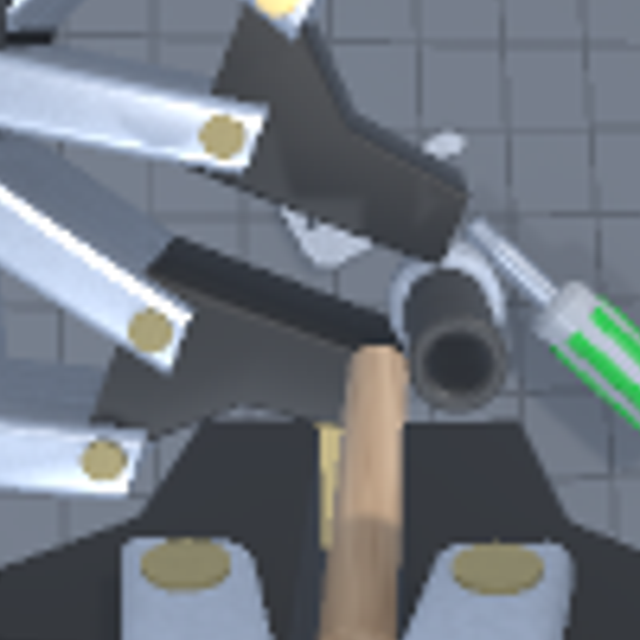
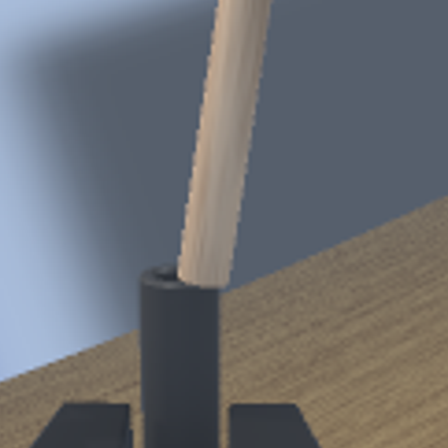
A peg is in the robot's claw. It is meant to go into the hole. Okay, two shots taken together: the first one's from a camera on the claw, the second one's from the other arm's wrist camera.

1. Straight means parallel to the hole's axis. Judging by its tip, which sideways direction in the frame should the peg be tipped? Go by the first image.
Left

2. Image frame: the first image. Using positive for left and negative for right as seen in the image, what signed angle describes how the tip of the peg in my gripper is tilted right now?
-2°

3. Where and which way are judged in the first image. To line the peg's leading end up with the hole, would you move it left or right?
Right

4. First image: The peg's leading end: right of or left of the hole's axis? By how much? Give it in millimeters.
7.2 mm left

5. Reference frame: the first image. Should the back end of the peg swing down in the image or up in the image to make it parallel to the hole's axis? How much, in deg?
8 deg up

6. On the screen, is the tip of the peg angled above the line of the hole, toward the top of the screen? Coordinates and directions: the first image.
Yes
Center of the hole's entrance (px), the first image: (458, 365)
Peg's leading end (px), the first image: (378, 371)
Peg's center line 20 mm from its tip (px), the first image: (371, 472)
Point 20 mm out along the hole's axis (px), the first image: (471, 429)
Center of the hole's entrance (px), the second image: (179, 273)
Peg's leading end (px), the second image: (202, 279)
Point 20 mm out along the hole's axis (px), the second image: (178, 94)
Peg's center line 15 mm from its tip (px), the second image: (224, 137)
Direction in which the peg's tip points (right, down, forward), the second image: [-0.15, 0.99, 0.01]
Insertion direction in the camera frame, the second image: [0.00, 1.00, 0.04]
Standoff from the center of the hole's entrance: 1.1 mm
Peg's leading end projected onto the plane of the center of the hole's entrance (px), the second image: (202, 290)
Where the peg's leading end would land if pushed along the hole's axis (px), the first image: (378, 368)

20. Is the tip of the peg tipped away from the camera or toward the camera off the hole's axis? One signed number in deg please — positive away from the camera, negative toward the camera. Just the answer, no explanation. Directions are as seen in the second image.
-1
